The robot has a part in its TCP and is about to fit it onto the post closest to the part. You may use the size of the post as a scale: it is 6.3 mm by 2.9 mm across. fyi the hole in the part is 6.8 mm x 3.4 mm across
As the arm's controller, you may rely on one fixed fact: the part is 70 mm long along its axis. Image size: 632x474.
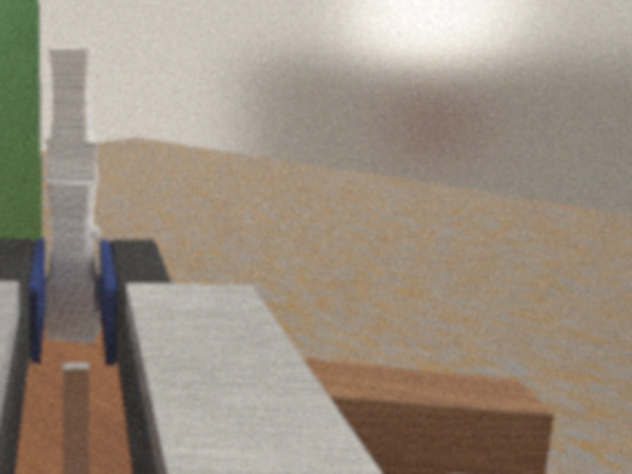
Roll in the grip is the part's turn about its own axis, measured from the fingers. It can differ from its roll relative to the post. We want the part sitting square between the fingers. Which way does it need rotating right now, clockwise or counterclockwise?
It needs rotating counterclockwise, by 15°.

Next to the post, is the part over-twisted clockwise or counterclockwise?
clockwise

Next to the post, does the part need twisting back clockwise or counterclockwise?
counterclockwise

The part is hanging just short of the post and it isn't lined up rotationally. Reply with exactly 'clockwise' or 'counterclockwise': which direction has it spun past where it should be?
clockwise

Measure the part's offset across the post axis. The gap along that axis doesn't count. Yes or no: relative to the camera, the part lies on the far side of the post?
Yes

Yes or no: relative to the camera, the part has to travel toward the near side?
Yes

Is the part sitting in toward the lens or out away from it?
out
